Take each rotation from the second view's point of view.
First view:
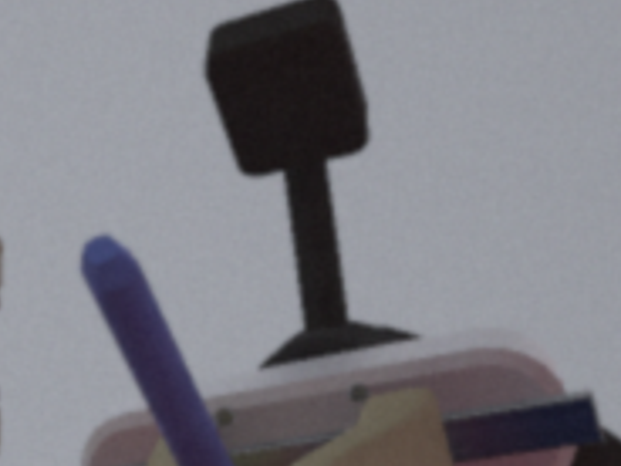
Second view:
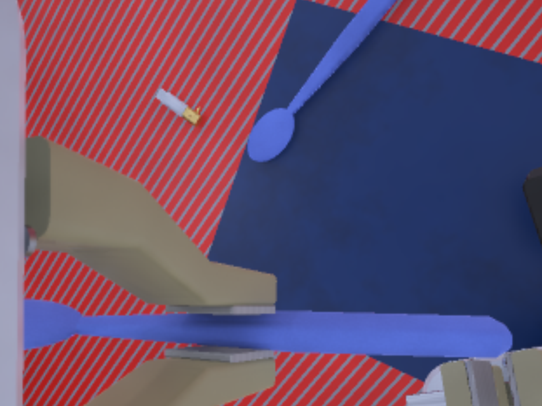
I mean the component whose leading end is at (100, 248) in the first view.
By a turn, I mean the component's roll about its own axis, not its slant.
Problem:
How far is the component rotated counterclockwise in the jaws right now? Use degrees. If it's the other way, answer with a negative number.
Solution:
-27

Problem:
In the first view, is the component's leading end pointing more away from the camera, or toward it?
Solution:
Toward
